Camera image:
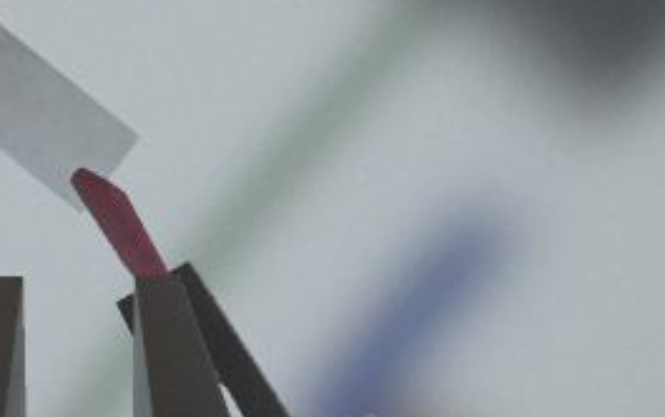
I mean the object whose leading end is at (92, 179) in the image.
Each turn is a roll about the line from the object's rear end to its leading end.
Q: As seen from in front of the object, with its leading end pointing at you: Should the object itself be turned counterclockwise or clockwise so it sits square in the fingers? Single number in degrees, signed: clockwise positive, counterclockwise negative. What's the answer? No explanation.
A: 30
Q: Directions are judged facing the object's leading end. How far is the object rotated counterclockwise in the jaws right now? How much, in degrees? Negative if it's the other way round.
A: 30
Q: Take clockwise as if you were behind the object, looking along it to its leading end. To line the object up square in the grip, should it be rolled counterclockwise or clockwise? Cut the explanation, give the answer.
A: counterclockwise
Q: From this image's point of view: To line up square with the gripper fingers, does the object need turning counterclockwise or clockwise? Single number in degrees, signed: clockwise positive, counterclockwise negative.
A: 30
